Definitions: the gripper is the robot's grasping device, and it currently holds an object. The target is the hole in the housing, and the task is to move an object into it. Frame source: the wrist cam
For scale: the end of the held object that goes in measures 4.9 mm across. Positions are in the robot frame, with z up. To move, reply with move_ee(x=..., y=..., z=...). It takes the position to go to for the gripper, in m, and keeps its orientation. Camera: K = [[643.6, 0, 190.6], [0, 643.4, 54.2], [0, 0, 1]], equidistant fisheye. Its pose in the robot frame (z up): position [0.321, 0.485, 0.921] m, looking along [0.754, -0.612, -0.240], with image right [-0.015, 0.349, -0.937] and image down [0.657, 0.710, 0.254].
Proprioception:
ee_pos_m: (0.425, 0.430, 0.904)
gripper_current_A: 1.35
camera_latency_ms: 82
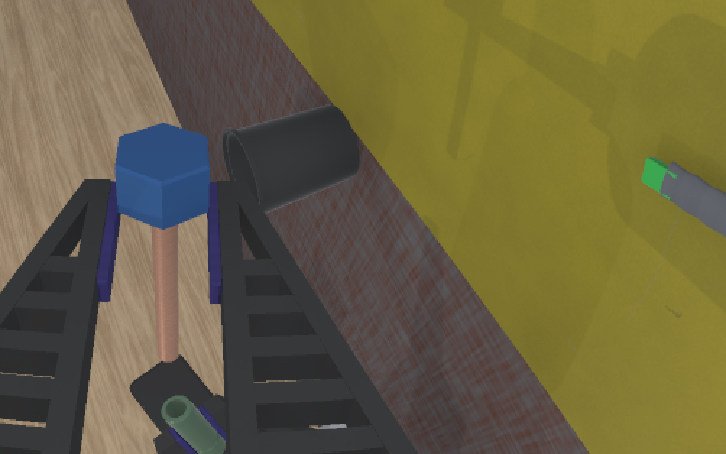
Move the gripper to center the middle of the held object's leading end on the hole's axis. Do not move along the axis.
move_ee(x=0.429, y=0.426, z=0.913)
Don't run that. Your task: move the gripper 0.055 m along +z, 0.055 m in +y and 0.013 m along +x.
move_ee(x=0.438, y=0.485, z=0.959)
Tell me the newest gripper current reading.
1.35 A
